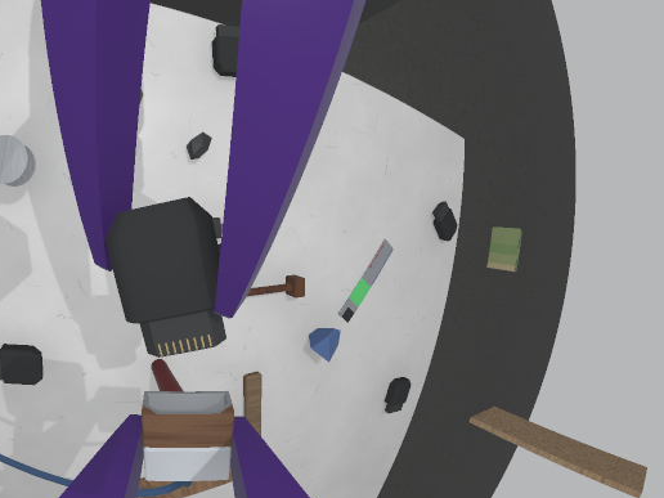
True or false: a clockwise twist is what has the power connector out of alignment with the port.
True
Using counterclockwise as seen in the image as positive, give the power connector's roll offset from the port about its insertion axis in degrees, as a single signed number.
-3
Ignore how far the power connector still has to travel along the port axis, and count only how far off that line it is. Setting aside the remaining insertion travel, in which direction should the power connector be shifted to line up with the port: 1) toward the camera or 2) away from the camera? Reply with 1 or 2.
1
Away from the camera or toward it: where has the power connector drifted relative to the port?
Away from it
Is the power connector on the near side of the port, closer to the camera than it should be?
No
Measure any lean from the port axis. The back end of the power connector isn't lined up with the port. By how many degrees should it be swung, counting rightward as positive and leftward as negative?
+13°
